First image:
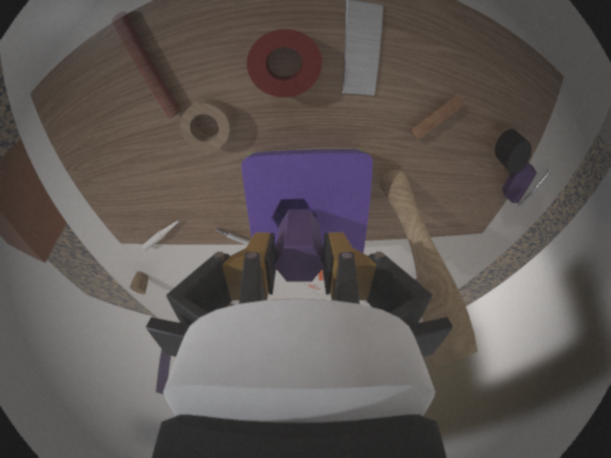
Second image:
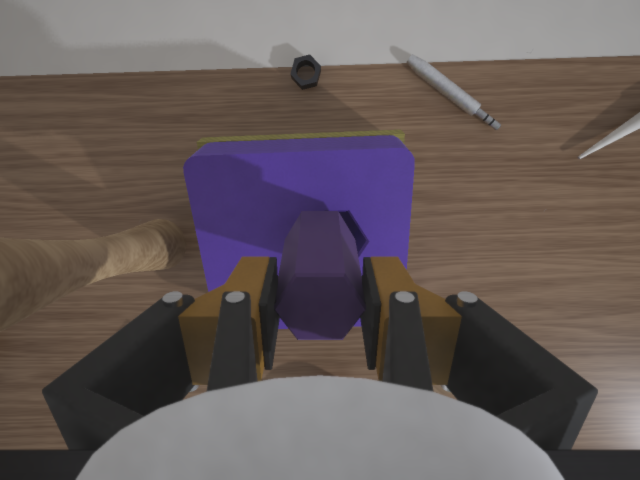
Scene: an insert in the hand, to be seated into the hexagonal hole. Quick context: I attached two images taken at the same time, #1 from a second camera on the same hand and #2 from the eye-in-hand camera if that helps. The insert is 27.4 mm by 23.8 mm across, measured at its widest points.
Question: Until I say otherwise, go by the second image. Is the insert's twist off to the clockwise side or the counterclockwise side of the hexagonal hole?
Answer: clockwise

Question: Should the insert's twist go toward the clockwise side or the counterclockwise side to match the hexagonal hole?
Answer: counterclockwise

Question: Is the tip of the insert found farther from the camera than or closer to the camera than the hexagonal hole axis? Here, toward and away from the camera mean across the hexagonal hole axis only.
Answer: closer

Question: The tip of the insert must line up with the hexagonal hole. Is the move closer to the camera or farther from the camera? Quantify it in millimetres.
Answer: 4.0 mm farther

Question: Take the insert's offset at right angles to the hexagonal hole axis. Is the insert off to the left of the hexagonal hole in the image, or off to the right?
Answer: It's off to the left.

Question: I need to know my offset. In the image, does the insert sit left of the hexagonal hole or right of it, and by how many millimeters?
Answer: Left of it, 3.6 mm
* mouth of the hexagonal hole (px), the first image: [293, 217]
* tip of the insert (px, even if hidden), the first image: [299, 224]
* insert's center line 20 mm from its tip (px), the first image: [299, 240]
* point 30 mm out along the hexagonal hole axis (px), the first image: [292, 240]
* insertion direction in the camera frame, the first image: [0.00, -0.45, 0.89]
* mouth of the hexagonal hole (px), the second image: [329, 242]
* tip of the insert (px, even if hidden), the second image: [320, 238]
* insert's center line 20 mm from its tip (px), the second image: [320, 264]
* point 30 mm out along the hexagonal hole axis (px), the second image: [331, 284]
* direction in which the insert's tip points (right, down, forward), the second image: [0.00, -0.45, 0.89]
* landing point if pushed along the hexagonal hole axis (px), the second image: [320, 234]
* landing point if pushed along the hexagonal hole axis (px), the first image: [299, 222]

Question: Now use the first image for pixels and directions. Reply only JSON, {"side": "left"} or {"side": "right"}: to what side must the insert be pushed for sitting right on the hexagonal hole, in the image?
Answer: {"side": "left"}

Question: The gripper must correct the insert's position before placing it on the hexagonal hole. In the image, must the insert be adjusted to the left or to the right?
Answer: To the left
